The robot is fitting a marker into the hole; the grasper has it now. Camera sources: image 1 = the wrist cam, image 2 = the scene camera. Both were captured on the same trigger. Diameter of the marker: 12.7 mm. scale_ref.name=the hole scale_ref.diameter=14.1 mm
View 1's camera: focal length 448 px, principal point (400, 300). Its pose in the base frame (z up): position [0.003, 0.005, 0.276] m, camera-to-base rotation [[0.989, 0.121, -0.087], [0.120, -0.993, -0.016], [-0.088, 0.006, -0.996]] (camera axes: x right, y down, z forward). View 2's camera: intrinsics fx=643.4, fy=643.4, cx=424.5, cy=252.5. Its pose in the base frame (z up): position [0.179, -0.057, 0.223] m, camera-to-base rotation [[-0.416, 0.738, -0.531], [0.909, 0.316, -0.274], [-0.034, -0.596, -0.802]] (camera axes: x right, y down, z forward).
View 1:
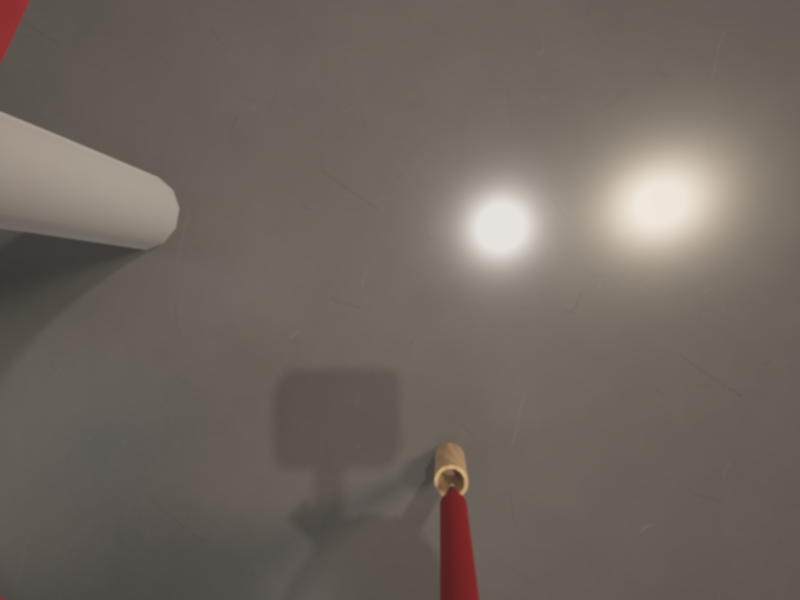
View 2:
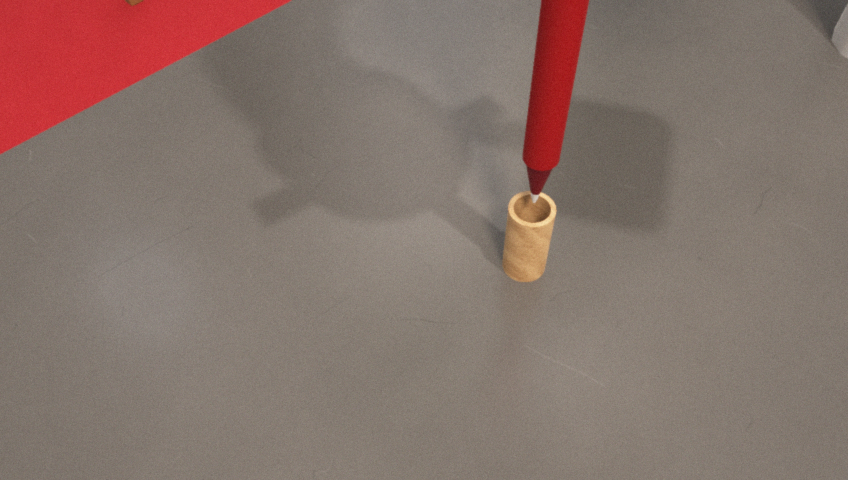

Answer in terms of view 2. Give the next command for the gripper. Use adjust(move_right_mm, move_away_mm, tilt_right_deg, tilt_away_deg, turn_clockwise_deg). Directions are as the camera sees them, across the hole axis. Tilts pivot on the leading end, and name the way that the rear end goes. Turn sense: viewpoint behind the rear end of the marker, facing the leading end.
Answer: adjust(-0.3, 0.3, 0, 0, 0)
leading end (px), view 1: (452, 484)
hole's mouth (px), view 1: (451, 481)
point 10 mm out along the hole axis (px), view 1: (451, 489)
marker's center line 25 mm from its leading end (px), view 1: (453, 506)
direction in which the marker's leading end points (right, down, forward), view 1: [0.09, -0.01, 1.00]
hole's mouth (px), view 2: (532, 208)
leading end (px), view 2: (534, 201)
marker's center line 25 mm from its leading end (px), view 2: (541, 153)
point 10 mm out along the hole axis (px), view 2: (534, 190)
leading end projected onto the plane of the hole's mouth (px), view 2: (532, 209)
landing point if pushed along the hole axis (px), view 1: (451, 481)
